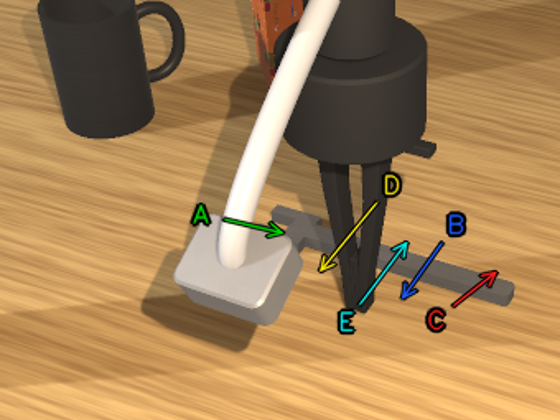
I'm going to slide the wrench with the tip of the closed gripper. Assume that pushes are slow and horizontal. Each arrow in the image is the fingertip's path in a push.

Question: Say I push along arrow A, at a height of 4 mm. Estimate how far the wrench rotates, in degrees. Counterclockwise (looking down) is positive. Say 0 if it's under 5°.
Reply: 0
